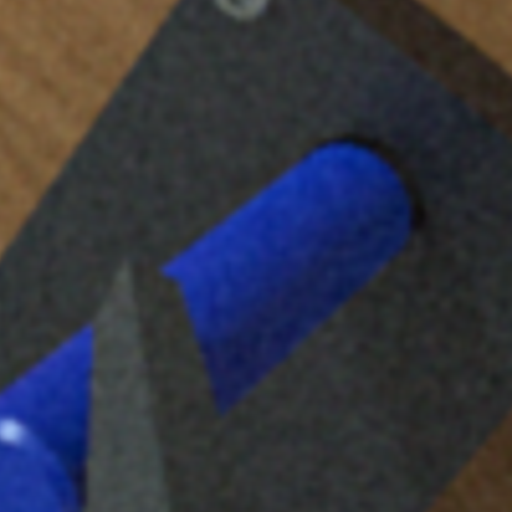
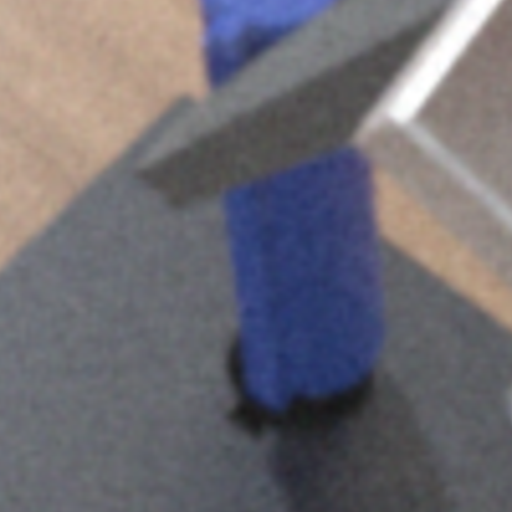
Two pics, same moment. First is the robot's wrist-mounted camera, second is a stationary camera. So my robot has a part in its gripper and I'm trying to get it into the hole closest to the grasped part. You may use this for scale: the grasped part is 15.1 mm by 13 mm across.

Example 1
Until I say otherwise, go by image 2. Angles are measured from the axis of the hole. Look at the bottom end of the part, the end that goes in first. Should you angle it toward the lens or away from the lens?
toward
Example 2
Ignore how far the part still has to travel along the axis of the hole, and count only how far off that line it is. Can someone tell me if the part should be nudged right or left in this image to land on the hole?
It should be nudged left.
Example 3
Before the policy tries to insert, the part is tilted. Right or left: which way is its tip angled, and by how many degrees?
Right, 6.3 degrees
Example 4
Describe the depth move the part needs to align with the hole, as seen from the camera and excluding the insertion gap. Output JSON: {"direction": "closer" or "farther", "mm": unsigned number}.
{"direction": "closer", "mm": 1.1}
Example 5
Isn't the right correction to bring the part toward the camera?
Yes
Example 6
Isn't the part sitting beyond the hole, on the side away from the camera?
Yes
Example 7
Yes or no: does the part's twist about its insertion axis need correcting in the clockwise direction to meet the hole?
Yes
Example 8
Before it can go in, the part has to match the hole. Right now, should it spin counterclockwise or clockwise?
clockwise
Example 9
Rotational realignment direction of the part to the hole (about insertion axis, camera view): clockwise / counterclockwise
clockwise
